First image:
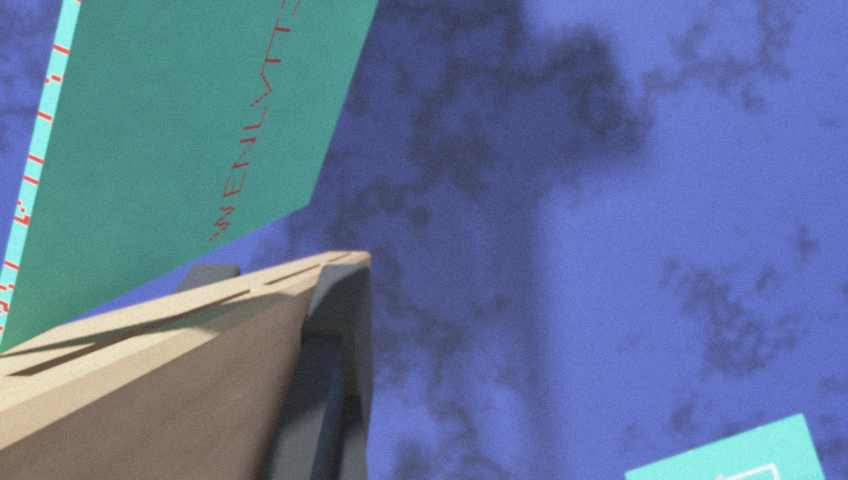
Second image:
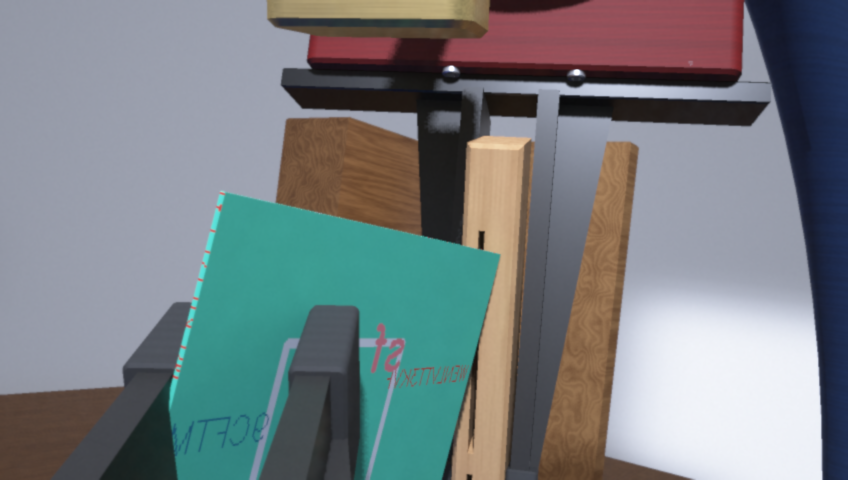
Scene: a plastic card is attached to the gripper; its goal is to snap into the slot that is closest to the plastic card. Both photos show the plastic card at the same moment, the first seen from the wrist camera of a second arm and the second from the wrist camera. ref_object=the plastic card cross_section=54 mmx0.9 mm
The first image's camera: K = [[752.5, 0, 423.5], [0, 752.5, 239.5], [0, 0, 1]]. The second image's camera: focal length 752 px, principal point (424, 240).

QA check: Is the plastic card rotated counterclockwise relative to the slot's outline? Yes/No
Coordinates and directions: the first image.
No
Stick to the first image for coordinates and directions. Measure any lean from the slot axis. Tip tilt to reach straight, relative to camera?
21° toward the camera.
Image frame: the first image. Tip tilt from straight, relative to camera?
21° away from the camera.
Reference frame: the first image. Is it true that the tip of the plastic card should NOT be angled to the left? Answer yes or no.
yes
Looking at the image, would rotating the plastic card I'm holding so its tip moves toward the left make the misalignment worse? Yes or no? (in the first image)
Yes
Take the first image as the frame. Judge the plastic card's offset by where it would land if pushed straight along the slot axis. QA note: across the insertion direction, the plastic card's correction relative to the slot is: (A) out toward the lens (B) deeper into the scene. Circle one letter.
A
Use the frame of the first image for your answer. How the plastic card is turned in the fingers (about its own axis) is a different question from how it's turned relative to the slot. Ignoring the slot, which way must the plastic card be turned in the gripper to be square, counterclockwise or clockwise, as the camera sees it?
It must be turned counterclockwise in the gripper.
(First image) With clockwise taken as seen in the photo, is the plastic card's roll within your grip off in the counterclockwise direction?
No
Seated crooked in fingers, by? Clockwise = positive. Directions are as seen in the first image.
+16°
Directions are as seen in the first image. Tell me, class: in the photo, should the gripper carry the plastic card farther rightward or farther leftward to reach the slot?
It should carry it farther leftward.
